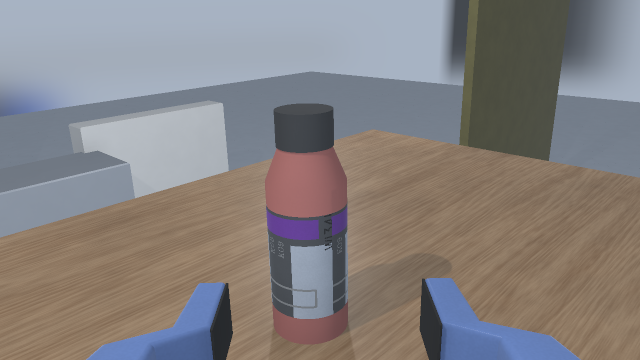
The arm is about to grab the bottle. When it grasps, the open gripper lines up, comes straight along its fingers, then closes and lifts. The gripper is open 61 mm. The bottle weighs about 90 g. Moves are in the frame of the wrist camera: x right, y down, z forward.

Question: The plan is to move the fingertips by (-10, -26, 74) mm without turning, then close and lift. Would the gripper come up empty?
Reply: Yes.
